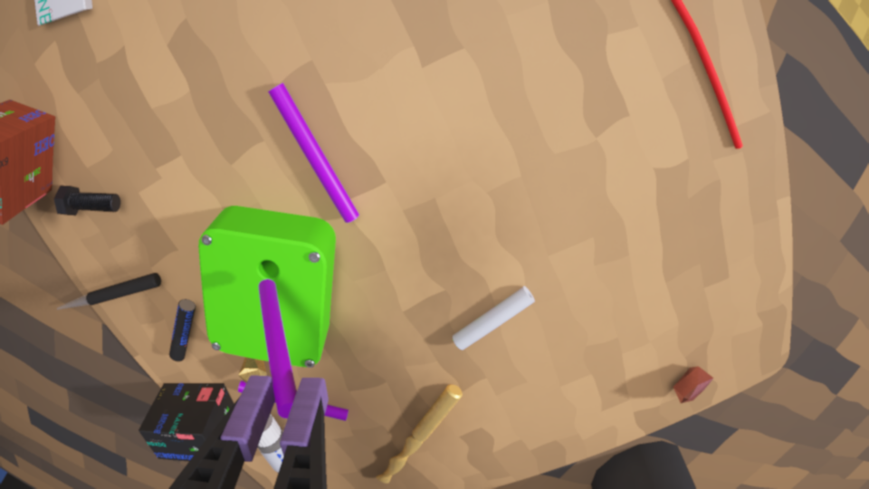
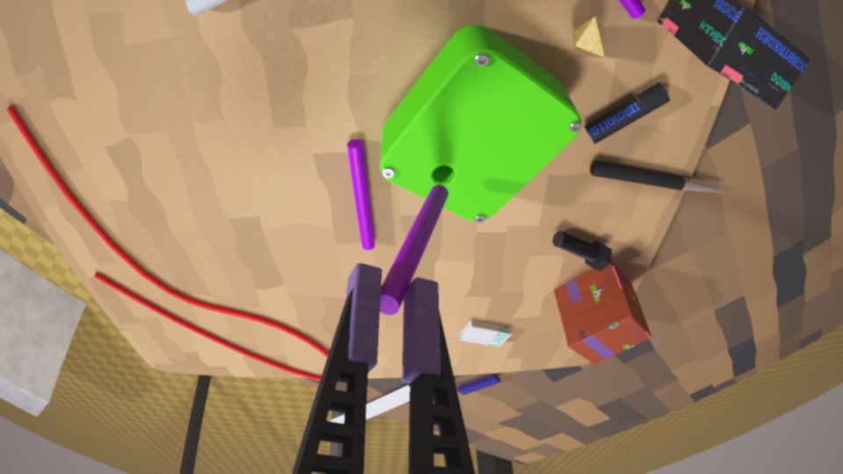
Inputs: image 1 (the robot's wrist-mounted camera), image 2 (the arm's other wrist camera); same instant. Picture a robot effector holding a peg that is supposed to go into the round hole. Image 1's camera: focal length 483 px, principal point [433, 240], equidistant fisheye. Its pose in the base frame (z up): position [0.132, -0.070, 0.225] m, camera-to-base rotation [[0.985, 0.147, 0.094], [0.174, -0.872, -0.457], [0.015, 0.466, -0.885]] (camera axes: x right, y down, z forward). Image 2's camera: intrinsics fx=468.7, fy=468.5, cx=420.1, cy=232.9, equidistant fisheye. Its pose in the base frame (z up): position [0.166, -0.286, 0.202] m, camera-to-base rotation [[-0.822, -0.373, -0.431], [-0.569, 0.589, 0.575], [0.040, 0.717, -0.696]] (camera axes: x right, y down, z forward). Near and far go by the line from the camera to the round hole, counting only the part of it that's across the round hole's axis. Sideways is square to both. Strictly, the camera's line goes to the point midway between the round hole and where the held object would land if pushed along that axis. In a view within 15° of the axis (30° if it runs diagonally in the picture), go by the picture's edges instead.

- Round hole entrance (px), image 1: [268, 270]
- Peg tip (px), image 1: [266, 286]
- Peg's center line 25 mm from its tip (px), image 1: [272, 323]
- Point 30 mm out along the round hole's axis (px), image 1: [248, 308]
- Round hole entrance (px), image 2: [443, 175]
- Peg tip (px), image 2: [439, 192]
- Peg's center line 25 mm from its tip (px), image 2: [424, 224]
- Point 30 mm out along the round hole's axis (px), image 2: [449, 224]
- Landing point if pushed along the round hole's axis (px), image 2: [437, 172]
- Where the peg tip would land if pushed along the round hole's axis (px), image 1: [274, 270]

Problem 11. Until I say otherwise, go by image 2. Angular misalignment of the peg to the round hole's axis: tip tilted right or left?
Right

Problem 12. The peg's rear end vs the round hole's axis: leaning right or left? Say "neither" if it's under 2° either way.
Left

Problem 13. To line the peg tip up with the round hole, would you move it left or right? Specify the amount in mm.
2.6 mm right

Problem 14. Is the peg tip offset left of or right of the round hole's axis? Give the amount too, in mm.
2.6 mm left

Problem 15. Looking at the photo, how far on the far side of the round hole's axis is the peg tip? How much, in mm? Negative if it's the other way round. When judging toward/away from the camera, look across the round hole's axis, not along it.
-1.8

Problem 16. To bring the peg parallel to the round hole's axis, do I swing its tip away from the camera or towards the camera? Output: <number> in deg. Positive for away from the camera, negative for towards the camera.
-14

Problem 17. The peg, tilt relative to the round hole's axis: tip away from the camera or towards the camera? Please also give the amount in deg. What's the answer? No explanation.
14° away
